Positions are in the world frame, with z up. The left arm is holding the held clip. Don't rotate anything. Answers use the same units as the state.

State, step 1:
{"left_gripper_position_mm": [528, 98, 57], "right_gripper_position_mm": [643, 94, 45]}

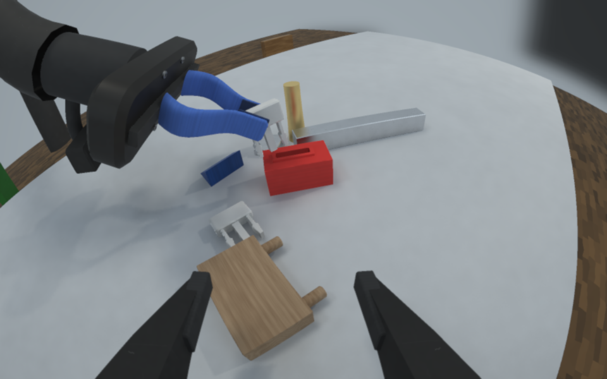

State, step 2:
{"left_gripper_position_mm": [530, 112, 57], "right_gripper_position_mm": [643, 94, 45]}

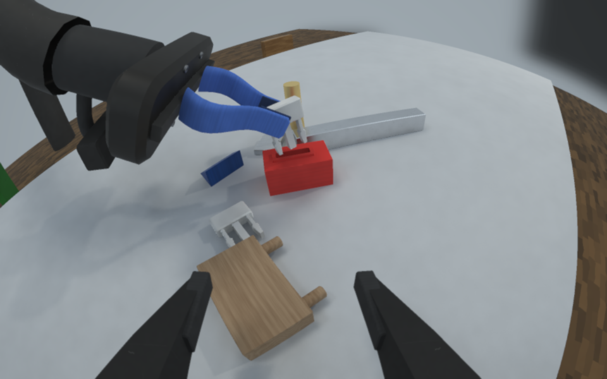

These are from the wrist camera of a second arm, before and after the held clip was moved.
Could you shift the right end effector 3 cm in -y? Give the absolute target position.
[643, 64, 45]
